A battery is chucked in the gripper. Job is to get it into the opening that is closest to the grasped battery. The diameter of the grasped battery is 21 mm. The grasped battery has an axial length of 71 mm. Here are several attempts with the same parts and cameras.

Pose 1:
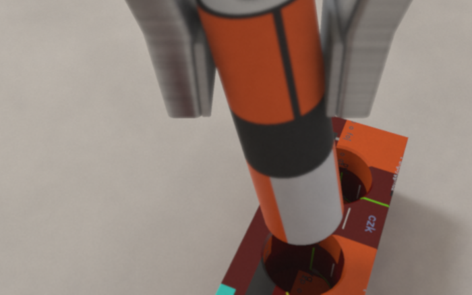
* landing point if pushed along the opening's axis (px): [297, 255]

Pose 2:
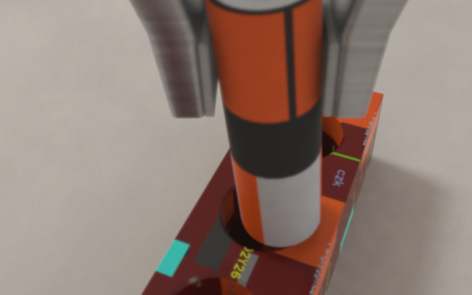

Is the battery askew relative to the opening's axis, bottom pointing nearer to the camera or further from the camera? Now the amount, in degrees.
1 deg further
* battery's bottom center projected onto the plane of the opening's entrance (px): [280, 219]

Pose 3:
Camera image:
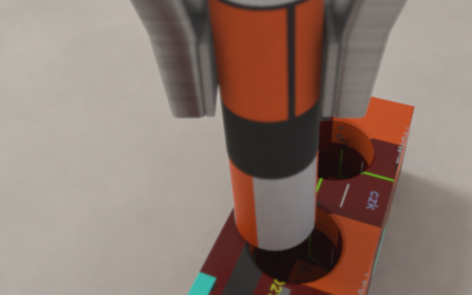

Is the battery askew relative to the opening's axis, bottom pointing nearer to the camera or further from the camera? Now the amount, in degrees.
1 deg nearer
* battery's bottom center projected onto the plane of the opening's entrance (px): [275, 216]

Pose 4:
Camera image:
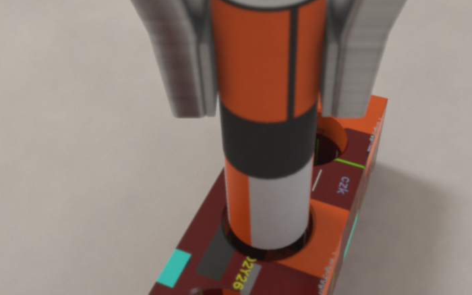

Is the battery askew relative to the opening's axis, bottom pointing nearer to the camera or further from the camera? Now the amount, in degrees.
0 deg
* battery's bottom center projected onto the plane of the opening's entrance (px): [268, 219]

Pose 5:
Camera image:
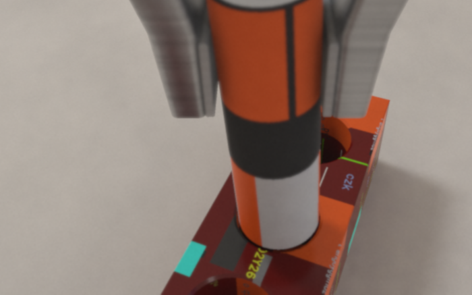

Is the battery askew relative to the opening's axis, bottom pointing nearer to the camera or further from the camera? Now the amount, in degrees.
0 deg
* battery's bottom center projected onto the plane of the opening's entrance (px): [278, 234]
